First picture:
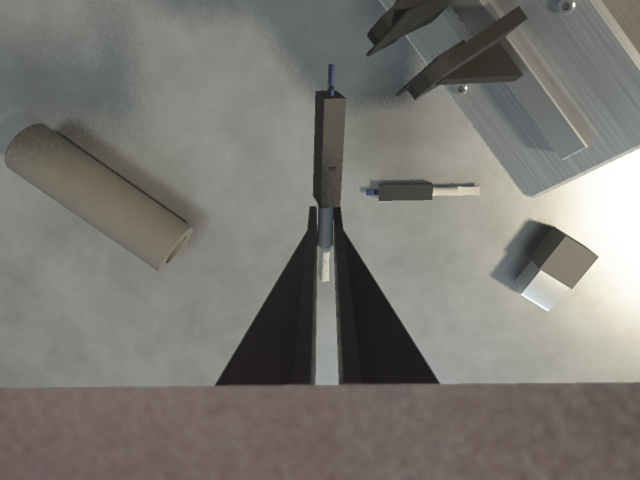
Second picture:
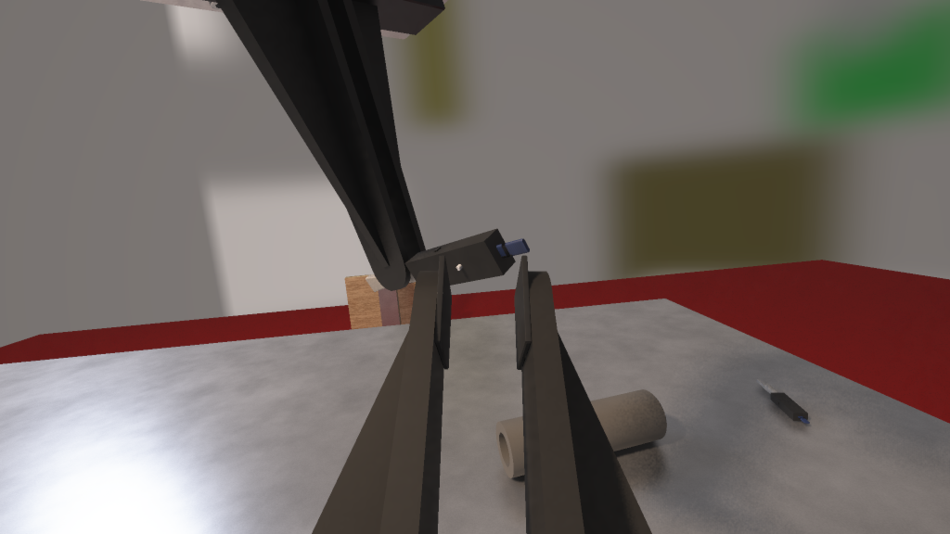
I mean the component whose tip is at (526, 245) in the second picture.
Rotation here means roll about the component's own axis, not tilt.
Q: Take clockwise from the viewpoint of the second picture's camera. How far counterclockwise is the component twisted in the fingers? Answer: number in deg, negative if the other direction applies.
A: 15
